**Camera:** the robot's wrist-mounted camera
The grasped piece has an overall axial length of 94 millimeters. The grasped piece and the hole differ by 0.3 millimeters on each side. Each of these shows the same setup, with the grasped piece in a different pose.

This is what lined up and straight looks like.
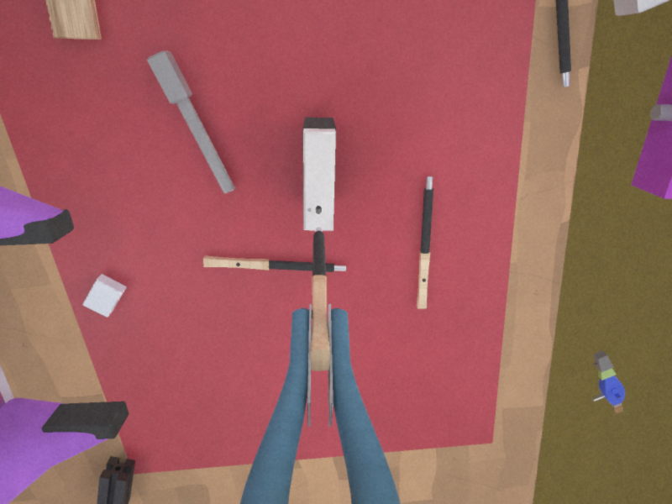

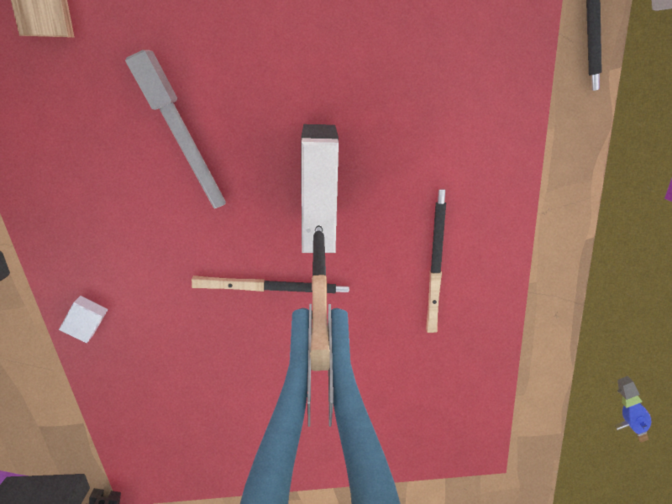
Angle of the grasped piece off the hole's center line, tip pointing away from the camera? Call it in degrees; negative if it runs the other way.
0
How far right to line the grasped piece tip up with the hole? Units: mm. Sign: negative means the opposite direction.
0.0

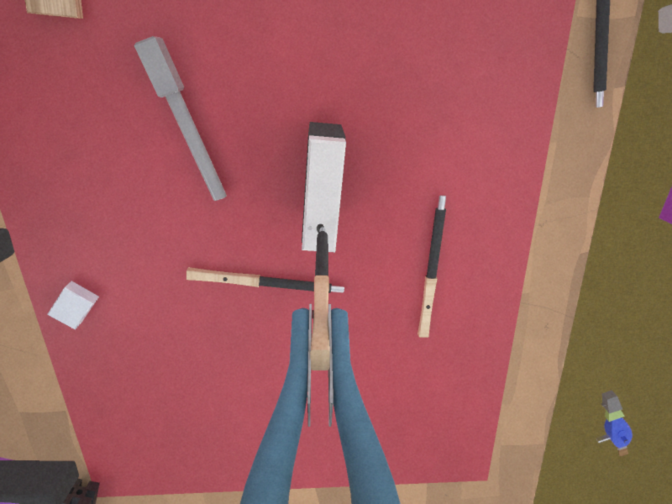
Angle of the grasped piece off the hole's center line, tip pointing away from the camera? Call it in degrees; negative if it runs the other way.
0
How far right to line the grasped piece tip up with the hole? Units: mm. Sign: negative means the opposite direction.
-1.0

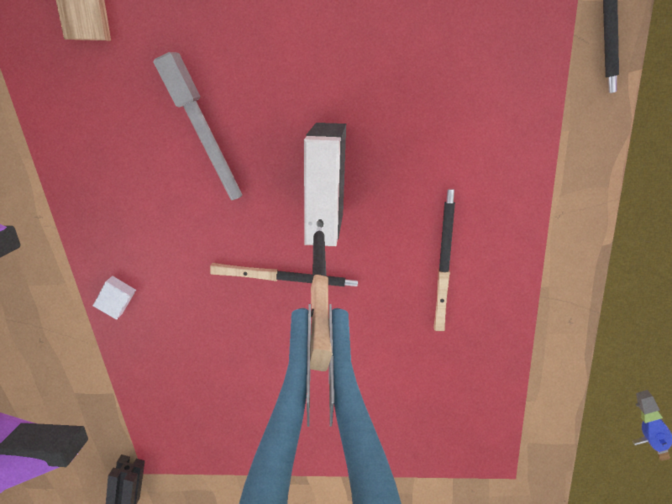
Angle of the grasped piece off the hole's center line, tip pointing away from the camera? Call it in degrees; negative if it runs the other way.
2
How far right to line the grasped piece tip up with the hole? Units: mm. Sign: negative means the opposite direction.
-0.3
